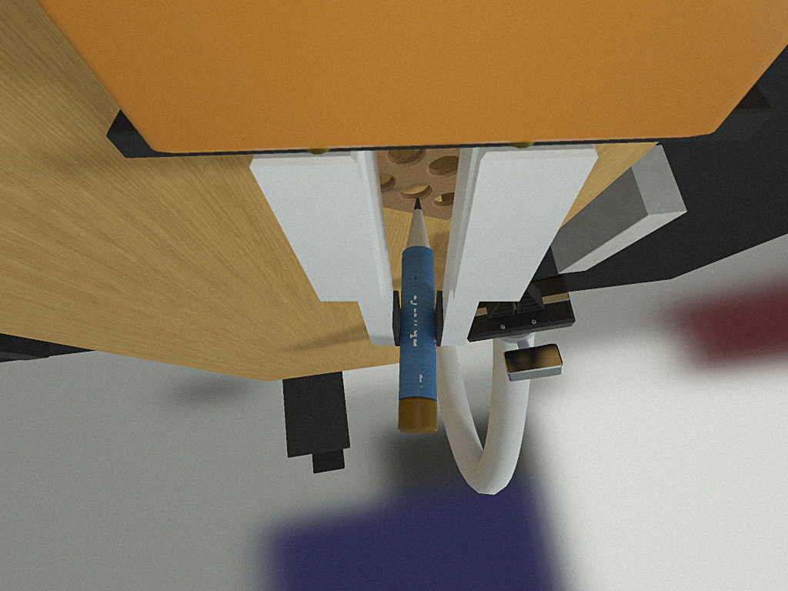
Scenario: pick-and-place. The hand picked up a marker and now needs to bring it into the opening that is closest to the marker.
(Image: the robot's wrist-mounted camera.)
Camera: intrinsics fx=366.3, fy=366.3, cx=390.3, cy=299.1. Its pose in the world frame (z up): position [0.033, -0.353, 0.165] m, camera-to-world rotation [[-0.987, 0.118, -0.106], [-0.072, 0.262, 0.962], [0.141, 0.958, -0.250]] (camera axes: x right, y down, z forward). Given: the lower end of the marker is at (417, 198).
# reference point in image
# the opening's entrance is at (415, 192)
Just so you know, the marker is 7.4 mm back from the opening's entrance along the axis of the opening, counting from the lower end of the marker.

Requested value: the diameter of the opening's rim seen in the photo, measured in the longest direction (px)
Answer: 30 px
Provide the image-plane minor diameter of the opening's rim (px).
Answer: 15 px
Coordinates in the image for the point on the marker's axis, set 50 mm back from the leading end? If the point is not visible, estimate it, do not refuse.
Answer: (417, 274)
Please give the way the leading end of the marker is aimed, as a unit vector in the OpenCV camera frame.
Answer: [0.03, -0.89, 0.45]
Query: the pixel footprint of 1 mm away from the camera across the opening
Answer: 0.9
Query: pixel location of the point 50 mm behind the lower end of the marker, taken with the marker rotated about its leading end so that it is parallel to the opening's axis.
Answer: (432, 282)
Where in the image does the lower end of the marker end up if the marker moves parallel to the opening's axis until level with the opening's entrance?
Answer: (415, 187)
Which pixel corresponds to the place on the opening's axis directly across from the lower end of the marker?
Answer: (417, 204)
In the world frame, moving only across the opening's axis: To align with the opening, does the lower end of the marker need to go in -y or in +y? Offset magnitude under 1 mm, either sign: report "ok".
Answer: +y
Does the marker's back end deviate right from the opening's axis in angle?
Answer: No
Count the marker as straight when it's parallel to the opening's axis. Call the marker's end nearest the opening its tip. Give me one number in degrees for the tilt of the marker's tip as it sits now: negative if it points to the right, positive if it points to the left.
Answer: -8°
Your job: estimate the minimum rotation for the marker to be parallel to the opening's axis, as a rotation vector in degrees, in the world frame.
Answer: [-12, -11, 0]
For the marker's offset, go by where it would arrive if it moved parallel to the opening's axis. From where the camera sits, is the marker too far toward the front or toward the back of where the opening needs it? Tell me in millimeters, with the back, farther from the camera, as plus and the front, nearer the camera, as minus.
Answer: -6.1 mm
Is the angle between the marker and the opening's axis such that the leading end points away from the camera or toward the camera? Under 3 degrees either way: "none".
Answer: Away
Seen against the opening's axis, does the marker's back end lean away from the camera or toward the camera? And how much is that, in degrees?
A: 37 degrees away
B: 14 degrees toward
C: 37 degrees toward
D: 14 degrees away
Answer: B
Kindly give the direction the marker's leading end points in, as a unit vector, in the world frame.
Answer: [-0.19, 0.20, -0.96]
